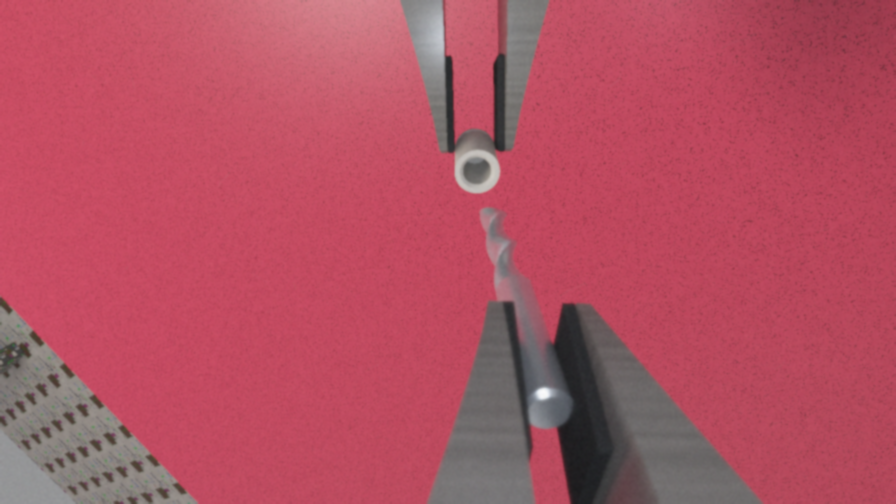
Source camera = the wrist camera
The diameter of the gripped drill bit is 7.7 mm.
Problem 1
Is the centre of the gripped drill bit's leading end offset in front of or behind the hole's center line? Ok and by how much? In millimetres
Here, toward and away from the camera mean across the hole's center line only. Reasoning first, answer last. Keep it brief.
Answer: Leading end at (492, 213), hole at (477, 172)
Gap along the axis ≈ 0.3 mm
Pushed straight in, it lands at (492, 212)
Its miss has a component of 42.7 px away from the viewer
Scale that way ≈ 3.31 px/mm
Offset = 42.7 / 3.31 = 12.9 mm
Answer: 12.9 mm behind
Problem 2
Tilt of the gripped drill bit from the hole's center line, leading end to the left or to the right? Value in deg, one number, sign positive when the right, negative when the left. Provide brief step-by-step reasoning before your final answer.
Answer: Leading end at (492, 213)
50 mm back along its center line: (519, 307)
If it were straight, that would be at (509, 316)
The difference has a component of 10.8 px to the right
At about 5.1 px/mm, that's 10.8 / 5.1 = 2.1 mm
Its back end leans asin(2.1 / 50) = 2° that way, so its leading end points to the left
Answer: -2
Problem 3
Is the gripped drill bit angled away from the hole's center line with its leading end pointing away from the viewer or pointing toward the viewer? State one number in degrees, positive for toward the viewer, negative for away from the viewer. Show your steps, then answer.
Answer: If it were straight, the gripped drill bit would be seen about 24° from end-on
It's seen about 23° from end-on
Its back end leans 24 - 23 = 1° toward the viewer, so its leading end points away from the viewer
Answer: -1
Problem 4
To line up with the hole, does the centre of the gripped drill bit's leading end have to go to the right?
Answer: no
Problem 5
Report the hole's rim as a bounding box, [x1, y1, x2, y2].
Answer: [462, 158, 491, 185]
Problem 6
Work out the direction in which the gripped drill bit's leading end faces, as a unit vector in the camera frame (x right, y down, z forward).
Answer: [-0.02, -0.43, 0.90]
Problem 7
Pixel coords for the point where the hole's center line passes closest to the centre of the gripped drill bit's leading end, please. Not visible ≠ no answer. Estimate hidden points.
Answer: (477, 172)
